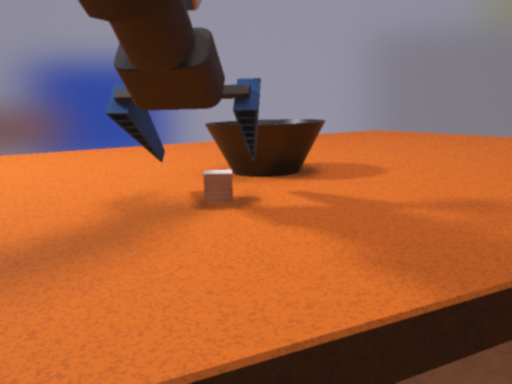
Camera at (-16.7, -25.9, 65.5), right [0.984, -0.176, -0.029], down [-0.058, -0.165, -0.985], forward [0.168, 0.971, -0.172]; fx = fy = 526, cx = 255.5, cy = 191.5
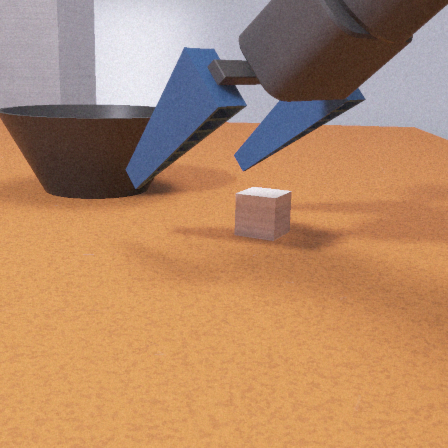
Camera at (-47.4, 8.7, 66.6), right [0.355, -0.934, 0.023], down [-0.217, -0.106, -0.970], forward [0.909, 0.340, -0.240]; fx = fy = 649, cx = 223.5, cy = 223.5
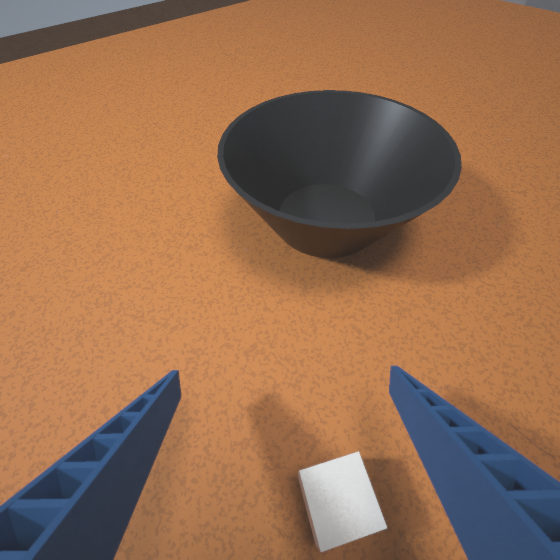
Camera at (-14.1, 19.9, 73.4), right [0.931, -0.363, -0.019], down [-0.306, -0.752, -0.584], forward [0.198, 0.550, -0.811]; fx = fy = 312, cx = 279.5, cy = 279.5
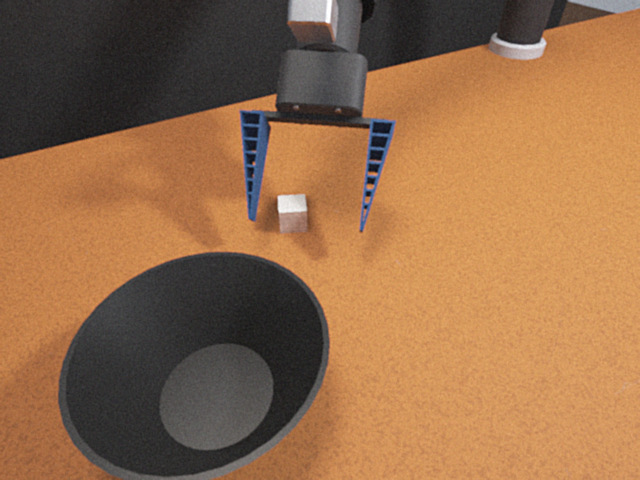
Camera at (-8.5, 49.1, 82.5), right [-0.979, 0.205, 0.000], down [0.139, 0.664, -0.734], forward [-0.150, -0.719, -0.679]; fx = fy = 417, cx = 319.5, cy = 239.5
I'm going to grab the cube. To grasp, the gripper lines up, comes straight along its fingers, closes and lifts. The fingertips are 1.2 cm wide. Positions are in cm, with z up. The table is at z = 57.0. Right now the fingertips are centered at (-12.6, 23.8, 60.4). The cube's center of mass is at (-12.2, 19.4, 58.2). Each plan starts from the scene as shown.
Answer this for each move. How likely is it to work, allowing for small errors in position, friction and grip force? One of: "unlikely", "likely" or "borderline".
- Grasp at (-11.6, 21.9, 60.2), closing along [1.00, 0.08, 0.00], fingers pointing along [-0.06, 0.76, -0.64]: unlikely
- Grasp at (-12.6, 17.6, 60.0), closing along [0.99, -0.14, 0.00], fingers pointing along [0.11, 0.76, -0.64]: unlikely
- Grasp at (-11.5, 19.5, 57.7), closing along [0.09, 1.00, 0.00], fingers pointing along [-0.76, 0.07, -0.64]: likely
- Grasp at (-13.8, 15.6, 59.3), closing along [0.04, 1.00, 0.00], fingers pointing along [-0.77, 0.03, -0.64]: unlikely
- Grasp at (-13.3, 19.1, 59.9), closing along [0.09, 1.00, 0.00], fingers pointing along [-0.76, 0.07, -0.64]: borderline
